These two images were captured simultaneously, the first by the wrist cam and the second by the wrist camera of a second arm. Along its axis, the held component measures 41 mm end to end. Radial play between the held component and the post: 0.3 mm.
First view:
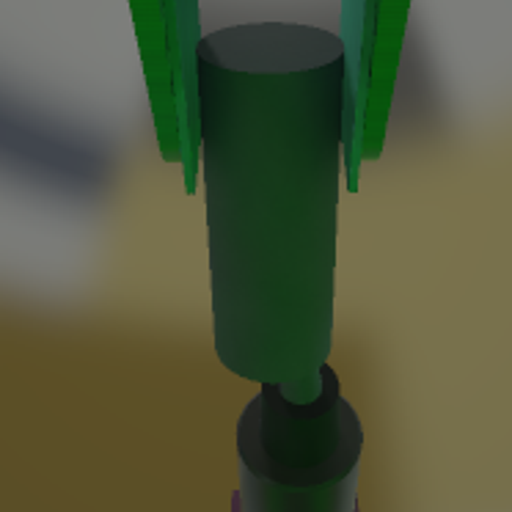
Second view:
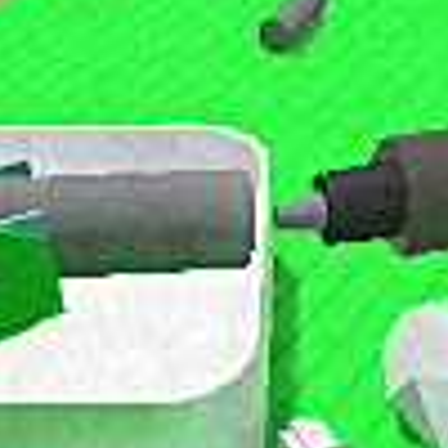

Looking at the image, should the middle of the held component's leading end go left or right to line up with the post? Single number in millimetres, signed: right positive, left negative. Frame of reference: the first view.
+3.9

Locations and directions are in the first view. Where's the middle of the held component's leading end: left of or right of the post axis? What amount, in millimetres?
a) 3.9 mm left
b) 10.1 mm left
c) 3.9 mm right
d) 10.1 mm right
a

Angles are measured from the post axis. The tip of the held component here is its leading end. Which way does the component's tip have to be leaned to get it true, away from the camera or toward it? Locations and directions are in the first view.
Away

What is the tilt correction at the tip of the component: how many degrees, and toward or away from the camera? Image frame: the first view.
8° away from the camera

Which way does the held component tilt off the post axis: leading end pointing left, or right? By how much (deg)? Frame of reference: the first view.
0 degrees

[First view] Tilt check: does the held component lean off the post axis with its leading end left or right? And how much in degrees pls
0 degrees

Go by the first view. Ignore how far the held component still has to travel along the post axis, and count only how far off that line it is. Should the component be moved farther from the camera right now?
Yes
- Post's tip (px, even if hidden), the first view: (301, 352)
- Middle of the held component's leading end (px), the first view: (273, 341)
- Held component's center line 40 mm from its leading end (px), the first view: (270, 56)
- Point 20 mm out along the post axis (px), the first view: (304, 247)
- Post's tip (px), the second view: (275, 218)
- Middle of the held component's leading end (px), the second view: (242, 218)
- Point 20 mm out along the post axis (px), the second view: (148, 240)
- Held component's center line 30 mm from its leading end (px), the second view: (52, 227)
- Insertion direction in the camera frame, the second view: [0.92, -0.17, 0.36]
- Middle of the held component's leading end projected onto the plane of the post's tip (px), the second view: (268, 214)
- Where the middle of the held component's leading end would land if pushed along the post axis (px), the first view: (273, 361)

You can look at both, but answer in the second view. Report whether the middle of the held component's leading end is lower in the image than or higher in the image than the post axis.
Higher

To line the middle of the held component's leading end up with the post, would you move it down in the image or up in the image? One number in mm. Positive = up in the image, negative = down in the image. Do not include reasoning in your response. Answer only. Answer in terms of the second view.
-0.8
